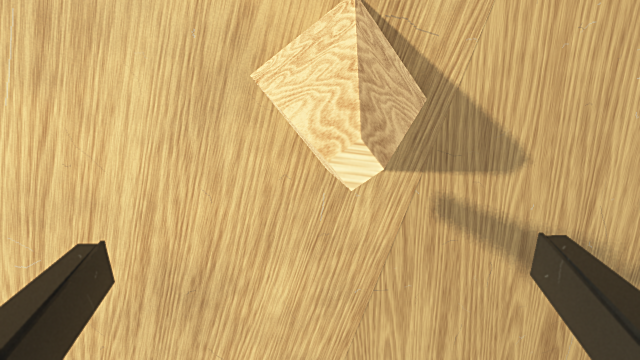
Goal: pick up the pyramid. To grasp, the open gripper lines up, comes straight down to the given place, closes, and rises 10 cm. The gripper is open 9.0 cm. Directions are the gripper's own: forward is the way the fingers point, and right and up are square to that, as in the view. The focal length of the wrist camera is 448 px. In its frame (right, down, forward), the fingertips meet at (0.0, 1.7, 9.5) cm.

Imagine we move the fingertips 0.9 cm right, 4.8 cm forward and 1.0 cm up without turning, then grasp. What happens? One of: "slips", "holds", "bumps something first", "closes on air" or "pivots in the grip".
holds

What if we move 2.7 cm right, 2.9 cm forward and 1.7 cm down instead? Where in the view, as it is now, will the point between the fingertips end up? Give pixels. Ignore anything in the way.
(414, 249)

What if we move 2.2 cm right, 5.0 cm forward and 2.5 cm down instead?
(387, 235)
